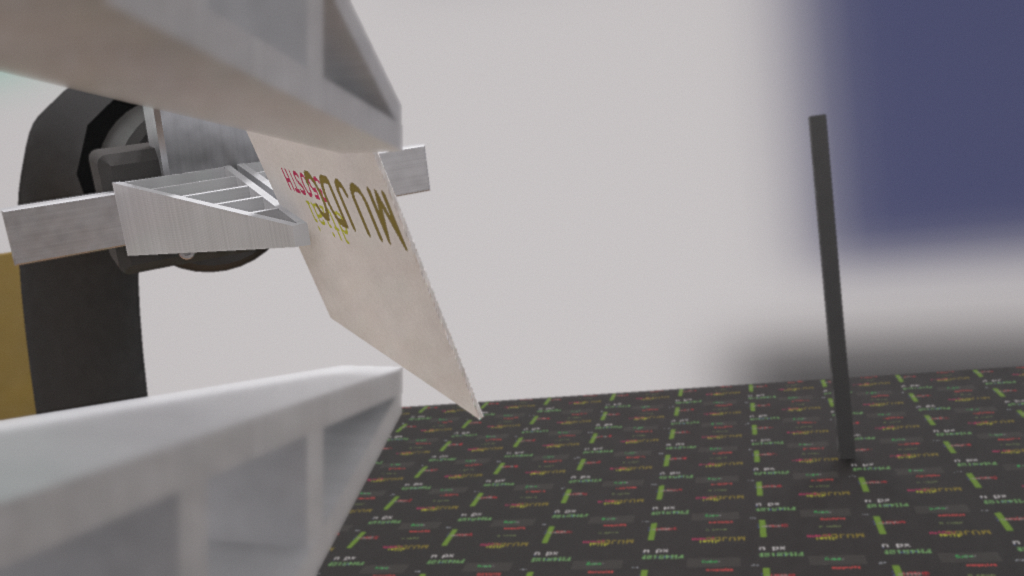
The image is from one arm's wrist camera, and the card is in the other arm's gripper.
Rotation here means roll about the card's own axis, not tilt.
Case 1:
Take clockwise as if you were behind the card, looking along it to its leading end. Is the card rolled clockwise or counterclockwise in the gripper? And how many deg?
15 degrees clockwise

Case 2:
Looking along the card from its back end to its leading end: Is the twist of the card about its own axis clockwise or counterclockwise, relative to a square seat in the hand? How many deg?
15 degrees clockwise

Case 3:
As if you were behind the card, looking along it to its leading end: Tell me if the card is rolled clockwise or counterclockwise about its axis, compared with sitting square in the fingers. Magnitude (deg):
15 degrees clockwise

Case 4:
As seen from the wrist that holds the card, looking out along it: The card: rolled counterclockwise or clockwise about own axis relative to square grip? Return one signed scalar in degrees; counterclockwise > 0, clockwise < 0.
-15
